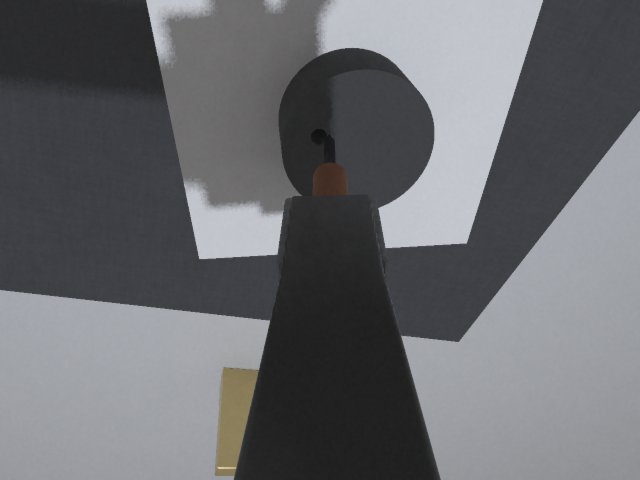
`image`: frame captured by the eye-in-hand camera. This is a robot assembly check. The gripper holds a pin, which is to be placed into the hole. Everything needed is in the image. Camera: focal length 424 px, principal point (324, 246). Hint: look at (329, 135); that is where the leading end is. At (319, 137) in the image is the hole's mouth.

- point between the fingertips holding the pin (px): (331, 243)
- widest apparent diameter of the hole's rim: 17 px
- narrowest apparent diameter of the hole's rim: 15 px
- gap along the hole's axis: 3.9 mm
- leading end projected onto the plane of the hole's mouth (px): (327, 130)
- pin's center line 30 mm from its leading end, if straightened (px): (342, 177)
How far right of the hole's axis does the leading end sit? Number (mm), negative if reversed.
+3.8
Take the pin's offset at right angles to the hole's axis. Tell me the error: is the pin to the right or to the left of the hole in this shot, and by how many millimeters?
To the right, 3.8 millimeters
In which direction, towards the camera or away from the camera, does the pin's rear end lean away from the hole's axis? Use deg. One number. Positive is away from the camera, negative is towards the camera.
-3
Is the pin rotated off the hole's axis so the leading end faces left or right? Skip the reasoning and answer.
right
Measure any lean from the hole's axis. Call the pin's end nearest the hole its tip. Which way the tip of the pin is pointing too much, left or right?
It points too much to the right.
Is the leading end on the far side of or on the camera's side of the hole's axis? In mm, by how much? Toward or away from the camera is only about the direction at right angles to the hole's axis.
camera's side, 1.4 mm
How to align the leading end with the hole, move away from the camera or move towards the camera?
away
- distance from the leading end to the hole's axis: 4.0 mm
